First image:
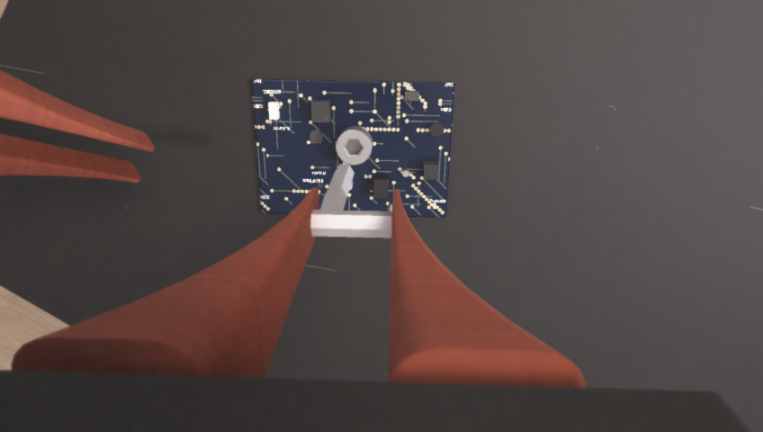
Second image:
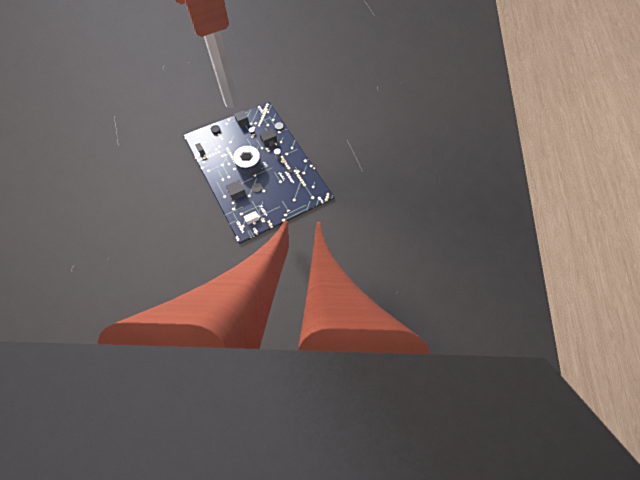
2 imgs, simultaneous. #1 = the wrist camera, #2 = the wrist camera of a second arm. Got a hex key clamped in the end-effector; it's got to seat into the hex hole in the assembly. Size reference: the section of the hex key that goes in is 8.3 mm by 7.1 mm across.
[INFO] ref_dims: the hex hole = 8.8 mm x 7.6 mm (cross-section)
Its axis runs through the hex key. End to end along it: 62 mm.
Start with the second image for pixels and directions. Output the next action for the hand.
It's lined up and straight, so push it straight in.
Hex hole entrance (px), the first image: (353, 147)
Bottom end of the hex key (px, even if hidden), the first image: (344, 172)
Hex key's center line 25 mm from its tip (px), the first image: (338, 190)
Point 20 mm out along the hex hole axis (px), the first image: (350, 157)
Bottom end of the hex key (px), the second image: (231, 104)
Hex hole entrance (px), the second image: (246, 156)
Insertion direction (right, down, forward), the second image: [-0.02, 0.42, 0.91]
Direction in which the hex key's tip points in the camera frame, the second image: [-0.02, 0.42, 0.91]
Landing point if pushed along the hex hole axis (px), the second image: (246, 156)
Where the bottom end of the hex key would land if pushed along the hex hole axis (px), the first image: (353, 147)
